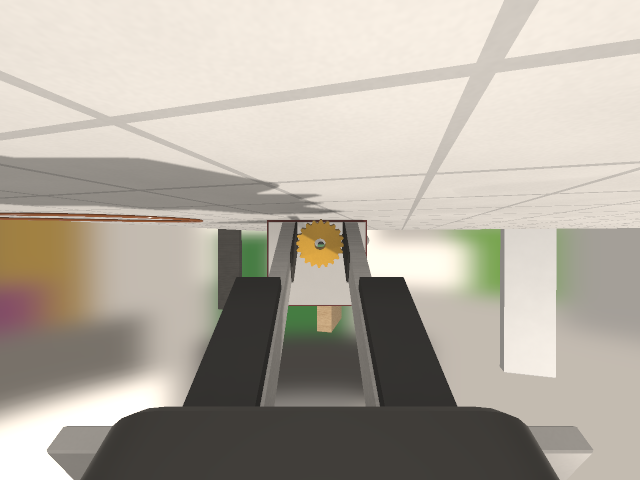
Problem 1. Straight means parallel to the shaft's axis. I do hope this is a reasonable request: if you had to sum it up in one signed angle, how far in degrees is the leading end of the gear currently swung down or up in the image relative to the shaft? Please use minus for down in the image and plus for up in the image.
+8°
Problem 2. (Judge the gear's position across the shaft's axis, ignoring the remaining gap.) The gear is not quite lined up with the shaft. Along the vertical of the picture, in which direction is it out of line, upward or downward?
Upward
